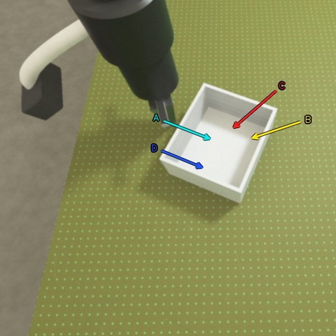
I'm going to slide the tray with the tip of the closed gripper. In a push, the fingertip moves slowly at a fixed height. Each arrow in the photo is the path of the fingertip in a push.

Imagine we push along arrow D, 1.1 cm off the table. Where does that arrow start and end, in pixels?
From (161, 150) to (201, 167)

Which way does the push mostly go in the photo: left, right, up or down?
right

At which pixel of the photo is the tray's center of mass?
(222, 144)

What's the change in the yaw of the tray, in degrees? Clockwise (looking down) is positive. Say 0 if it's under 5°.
-29
